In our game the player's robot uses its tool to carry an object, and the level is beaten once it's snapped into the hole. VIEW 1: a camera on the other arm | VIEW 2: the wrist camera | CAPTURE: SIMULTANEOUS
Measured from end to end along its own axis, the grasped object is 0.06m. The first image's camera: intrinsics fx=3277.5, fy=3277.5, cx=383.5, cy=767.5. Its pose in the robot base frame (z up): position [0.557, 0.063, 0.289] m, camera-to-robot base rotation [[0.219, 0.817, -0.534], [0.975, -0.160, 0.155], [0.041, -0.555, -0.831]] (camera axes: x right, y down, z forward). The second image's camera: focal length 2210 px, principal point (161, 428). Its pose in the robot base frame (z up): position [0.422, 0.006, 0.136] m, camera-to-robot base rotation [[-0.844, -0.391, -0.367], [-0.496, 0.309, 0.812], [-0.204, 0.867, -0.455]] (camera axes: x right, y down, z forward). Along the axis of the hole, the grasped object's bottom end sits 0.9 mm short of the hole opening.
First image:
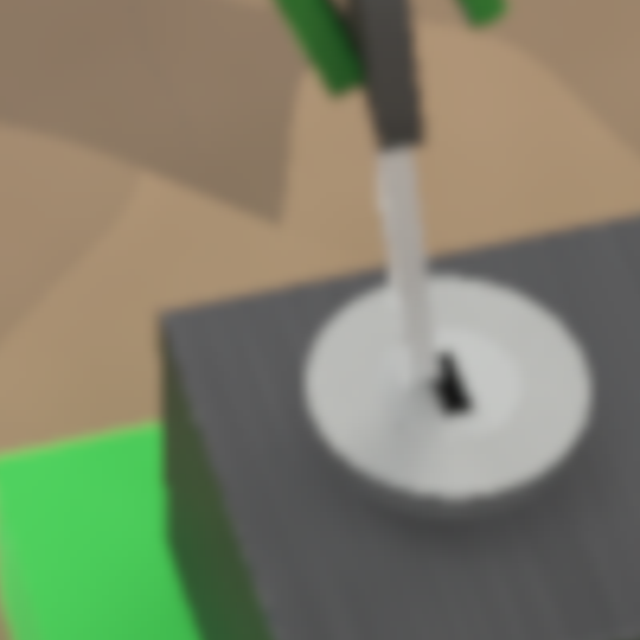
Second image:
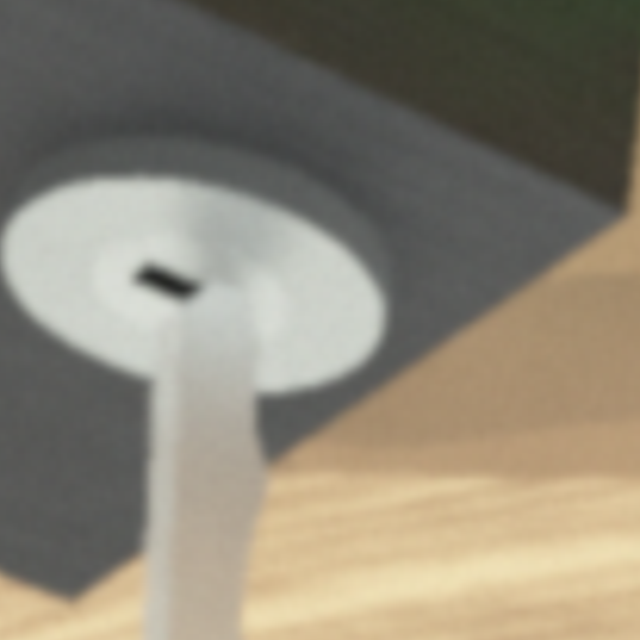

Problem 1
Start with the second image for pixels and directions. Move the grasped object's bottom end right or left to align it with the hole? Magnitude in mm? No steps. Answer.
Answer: 1.6 mm left
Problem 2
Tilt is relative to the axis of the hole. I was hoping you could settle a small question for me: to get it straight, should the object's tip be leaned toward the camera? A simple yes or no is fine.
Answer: Yes
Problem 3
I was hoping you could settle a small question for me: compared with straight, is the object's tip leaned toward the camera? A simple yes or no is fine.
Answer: No
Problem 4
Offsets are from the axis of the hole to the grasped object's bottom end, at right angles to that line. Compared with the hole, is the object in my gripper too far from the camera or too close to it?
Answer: It's too close to the camera.
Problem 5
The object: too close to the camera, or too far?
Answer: Too close
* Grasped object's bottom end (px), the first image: (420, 375)
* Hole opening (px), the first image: (448, 384)
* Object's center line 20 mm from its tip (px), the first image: (399, 206)
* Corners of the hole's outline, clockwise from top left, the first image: (418, 356), (451, 349), (478, 412), (444, 419)
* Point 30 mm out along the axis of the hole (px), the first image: (468, 149)
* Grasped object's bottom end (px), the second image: (215, 295)
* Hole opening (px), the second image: (190, 292)
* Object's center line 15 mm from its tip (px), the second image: (210, 500)
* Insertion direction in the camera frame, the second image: [0.20, -0.87, 0.45]
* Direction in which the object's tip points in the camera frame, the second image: [0.04, -0.87, 0.49]
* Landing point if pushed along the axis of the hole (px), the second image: (218, 283)
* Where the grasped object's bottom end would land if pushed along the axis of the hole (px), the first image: (420, 382)
